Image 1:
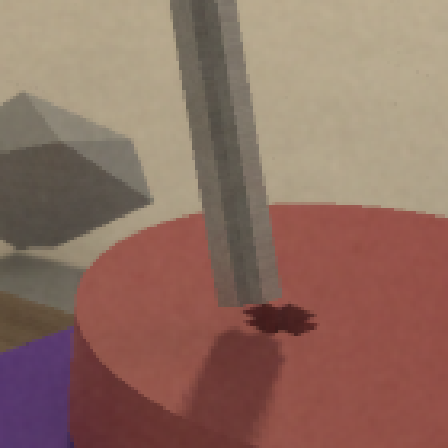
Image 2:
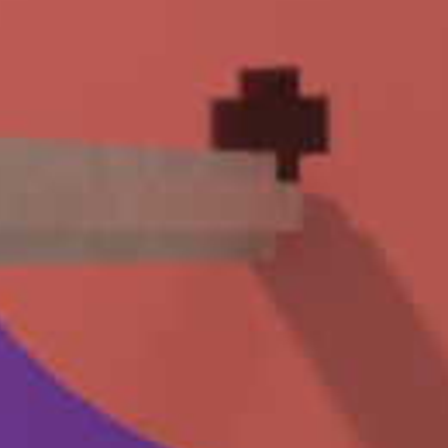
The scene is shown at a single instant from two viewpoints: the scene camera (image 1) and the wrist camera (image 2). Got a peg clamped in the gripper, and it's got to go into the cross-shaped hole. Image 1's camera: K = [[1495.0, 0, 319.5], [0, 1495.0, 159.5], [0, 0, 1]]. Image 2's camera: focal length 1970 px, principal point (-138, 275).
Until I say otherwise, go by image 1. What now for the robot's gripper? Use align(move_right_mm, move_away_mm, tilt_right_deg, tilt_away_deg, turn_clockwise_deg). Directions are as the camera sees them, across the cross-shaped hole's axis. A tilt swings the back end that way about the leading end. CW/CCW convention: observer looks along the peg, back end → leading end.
align(5.2, 5.8, 15, -14, -1)
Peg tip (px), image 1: (249, 300)
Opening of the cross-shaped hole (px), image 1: (280, 318)
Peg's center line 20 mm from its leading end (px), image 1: (229, 175)
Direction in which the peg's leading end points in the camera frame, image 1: [0.15, 0.98, 0.09]
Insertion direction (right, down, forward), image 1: [-0.11, 0.94, 0.32]
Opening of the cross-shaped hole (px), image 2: (269, 127)
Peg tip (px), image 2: (254, 207)
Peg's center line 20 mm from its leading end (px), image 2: (138, 205)
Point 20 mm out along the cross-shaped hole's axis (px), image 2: (231, 120)
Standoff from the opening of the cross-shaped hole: 5 mm
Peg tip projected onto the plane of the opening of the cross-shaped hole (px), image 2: (264, 206)
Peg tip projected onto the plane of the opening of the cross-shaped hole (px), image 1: (246, 330)
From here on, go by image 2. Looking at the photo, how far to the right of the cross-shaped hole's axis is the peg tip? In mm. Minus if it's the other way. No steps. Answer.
0
